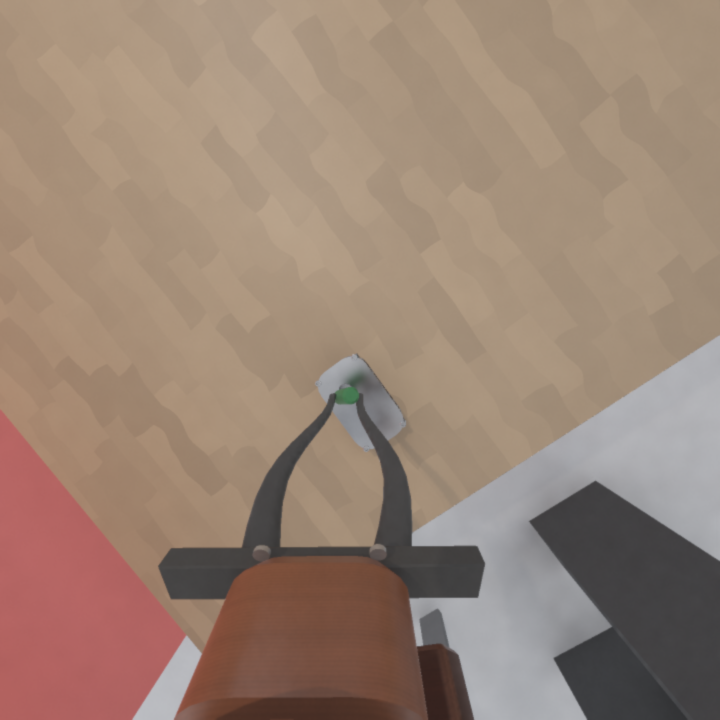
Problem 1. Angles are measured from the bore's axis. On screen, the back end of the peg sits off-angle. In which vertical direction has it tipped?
Up

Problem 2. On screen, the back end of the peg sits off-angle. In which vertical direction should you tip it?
Down

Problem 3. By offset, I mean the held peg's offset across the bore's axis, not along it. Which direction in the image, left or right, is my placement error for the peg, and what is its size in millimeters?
Left, 1.7 mm

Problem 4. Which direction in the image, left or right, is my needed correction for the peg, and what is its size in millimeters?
Right, 1.7 mm

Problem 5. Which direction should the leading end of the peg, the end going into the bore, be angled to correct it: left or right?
right

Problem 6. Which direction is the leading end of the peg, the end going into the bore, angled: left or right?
left
